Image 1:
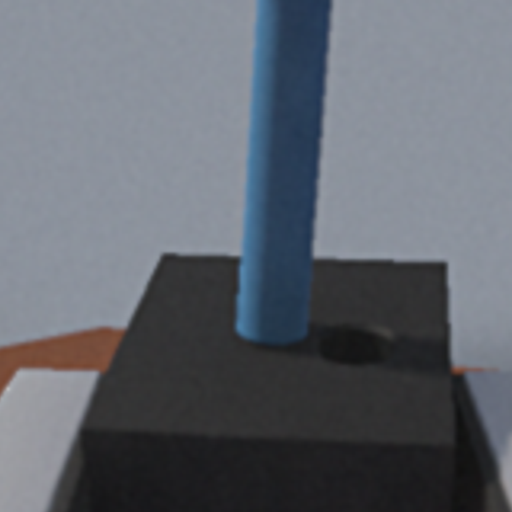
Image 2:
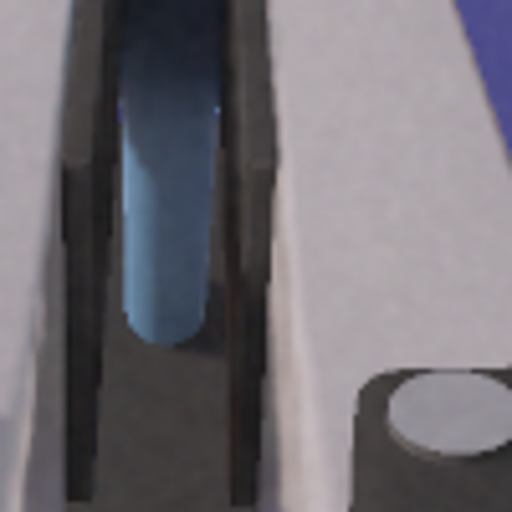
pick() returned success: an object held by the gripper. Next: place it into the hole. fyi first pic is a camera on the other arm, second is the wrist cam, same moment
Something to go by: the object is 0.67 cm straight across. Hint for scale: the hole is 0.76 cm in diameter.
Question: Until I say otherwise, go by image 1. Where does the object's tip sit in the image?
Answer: (272, 329)
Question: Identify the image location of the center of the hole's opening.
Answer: (356, 343)
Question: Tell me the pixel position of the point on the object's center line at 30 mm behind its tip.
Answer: (293, 17)
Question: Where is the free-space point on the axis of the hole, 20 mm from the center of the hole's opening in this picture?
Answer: (358, 142)
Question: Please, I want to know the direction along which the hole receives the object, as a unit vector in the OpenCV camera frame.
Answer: [0.02, 0.92, 0.39]
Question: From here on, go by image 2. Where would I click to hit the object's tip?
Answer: (165, 309)
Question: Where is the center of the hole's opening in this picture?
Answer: (262, 321)
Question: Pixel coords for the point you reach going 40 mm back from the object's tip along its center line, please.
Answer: (170, 83)
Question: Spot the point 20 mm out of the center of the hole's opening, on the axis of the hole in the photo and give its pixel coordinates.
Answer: (257, 242)
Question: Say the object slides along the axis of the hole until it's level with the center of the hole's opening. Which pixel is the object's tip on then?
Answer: (166, 311)
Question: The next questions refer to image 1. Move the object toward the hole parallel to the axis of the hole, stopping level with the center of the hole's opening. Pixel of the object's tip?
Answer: (272, 333)
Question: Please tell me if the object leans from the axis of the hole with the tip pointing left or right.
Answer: left
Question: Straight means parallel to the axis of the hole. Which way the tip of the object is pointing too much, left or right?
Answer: It points too much to the left.
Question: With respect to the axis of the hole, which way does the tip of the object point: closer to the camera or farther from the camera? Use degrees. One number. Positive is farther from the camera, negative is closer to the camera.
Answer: -4.0
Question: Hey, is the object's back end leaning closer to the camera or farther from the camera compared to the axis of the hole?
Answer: farther
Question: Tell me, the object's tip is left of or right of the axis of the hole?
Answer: left
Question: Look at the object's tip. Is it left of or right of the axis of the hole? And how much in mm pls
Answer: left, 8.0 mm
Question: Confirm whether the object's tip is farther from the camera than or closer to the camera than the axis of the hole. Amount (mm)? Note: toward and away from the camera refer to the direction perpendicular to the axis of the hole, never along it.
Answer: farther, 2.1 mm
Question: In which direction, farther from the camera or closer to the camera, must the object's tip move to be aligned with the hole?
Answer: closer
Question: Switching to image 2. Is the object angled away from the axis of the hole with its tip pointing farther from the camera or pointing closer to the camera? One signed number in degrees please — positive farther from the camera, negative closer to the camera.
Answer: -4.0
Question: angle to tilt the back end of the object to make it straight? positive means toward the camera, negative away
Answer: +4.0°
